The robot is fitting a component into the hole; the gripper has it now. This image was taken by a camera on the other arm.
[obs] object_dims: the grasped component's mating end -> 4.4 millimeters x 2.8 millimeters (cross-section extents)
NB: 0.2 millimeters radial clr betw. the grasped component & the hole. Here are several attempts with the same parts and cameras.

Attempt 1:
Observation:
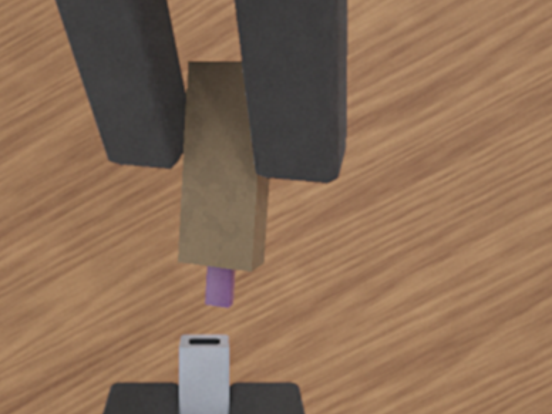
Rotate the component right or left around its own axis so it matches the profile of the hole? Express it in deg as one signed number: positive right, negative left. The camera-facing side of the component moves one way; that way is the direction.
20
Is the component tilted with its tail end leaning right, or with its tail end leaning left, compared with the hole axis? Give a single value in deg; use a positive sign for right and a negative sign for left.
3
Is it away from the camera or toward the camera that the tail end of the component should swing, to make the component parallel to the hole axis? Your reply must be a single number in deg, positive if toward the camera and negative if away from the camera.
-1
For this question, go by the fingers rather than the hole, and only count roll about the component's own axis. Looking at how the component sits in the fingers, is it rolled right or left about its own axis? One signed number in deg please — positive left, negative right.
1
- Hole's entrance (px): (204, 341)
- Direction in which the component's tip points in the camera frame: [-0.06, 0.99, 0.09]

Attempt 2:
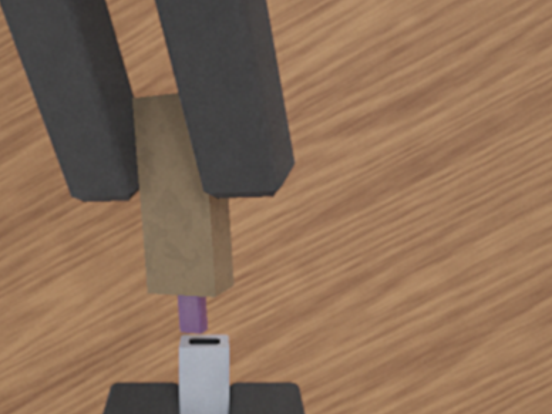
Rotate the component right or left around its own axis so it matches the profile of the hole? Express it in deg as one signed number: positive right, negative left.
24
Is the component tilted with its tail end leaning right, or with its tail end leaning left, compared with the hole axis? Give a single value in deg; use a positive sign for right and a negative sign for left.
-4
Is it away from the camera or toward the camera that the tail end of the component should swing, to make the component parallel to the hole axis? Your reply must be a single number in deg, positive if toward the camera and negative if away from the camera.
0
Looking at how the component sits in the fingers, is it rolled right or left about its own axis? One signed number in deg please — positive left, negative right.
0
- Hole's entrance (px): (204, 341)
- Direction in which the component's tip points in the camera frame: [0.06, 0.99, 0.08]

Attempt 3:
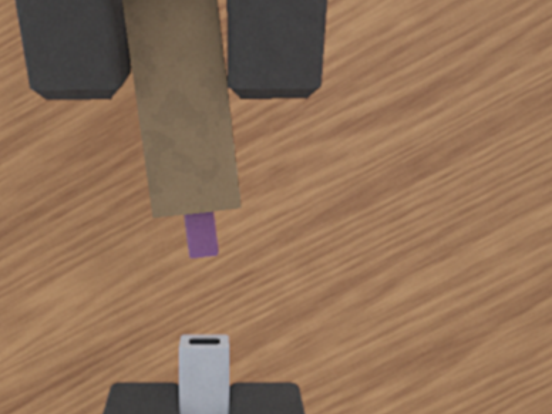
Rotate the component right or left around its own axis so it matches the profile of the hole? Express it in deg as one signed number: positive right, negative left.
2
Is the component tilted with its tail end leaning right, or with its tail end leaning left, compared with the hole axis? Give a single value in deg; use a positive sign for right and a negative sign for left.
-7
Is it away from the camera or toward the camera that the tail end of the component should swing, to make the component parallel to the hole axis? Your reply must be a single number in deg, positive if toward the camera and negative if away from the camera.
-4
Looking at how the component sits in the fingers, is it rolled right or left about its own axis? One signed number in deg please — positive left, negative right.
0
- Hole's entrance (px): (204, 341)
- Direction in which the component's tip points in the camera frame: [0.12, 0.98, 0.15]
